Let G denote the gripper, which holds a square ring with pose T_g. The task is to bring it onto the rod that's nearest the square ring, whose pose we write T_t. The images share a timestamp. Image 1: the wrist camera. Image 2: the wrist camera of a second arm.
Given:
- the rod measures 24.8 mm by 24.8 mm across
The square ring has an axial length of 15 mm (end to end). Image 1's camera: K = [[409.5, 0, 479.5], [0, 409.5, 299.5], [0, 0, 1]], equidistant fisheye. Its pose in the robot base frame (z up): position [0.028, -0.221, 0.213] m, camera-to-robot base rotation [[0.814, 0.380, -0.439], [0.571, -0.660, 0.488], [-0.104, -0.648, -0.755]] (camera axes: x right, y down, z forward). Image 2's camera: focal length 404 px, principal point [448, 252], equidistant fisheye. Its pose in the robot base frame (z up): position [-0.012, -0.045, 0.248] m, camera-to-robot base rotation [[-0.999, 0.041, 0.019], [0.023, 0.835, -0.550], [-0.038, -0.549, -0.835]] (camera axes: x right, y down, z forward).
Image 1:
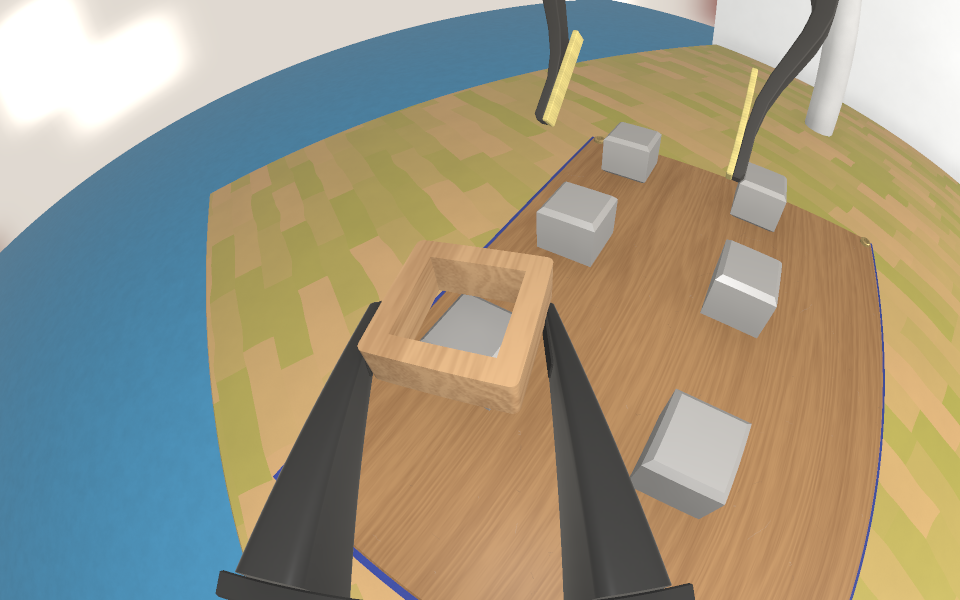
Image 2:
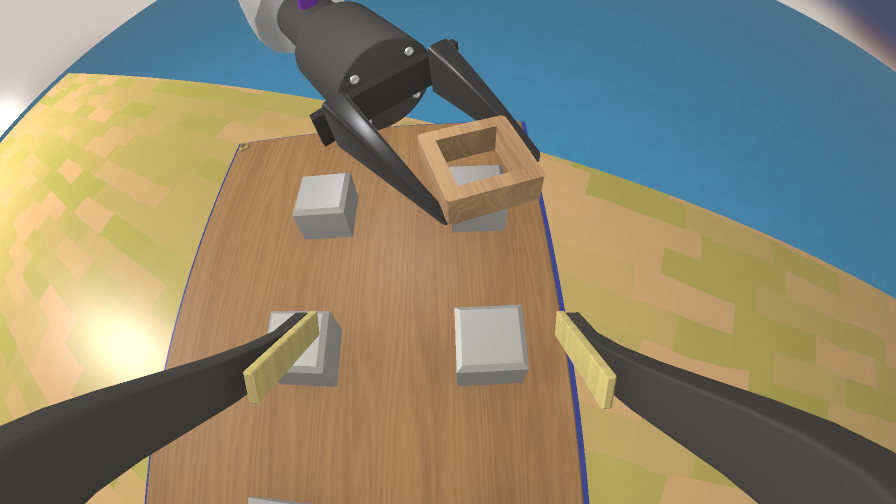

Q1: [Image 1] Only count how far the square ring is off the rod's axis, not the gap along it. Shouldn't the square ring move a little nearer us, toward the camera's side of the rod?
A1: No
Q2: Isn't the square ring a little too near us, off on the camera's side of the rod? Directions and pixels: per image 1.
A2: Yes
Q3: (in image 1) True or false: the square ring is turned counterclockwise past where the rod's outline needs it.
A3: True
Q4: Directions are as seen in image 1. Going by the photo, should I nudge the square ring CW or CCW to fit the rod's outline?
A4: Nudge it 17° CW.
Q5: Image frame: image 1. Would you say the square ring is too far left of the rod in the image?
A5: Yes
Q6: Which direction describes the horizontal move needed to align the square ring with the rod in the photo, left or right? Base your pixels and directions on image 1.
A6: Right
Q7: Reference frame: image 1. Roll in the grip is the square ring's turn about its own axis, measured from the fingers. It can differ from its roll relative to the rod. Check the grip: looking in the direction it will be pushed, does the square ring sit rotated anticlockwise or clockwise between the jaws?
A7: It sits rotated clockwise between the jaws.
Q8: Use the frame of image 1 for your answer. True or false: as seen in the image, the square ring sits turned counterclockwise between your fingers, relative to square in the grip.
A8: False
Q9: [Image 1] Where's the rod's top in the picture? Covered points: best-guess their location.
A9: [472, 328]
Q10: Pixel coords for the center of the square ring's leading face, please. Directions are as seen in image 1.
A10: [466, 334]
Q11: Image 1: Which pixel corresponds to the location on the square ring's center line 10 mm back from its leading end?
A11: [462, 312]
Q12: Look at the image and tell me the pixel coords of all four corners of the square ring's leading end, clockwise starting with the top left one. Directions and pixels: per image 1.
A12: [428, 272], [553, 292], [518, 415], [372, 378]
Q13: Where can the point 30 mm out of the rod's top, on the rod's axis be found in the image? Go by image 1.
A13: [458, 254]
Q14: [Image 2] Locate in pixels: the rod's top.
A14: [477, 182]
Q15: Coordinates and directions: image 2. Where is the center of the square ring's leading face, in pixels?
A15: [478, 177]
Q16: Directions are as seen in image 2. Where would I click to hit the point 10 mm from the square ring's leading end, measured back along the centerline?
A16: [478, 161]
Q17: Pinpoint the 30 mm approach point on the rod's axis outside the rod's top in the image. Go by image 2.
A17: [479, 130]
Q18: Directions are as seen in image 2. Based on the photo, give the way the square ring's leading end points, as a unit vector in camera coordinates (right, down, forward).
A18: [0.04, 0.55, 0.83]
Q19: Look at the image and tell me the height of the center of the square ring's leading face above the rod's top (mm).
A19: 0.1 mm
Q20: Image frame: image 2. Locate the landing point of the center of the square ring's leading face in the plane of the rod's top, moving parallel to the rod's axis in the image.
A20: [478, 177]
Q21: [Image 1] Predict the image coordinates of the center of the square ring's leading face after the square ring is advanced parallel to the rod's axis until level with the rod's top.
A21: [466, 334]
